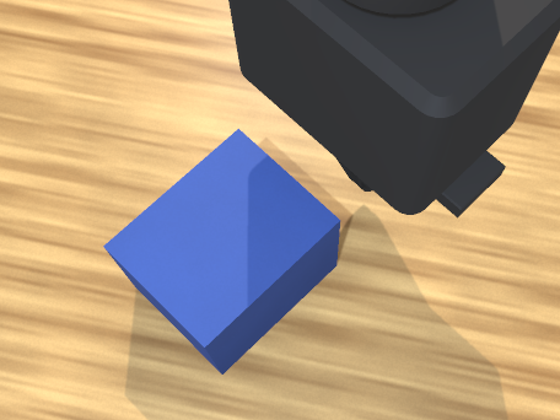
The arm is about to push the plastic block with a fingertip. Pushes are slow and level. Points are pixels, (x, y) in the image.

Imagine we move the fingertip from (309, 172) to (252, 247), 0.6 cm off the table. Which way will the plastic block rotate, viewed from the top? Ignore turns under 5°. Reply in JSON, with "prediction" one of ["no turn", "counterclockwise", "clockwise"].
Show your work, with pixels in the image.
In the image, it goes mostly down.
The center of mass is at (230, 256). Projected to the push's height, it's at (235, 271).
The push's line passes through the center of mass.
Pushing down, through the center of mass, slides it with almost no turn.
Answer: {"prediction": "no turn"}
